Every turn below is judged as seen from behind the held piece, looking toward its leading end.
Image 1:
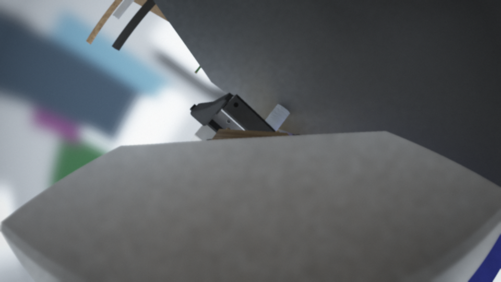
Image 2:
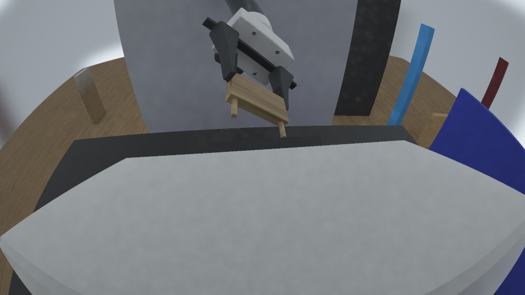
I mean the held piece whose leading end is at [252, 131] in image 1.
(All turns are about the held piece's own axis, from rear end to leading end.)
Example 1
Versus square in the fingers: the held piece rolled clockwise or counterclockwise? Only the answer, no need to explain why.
Clockwise

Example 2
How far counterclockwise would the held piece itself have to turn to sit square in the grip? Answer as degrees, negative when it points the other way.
+7
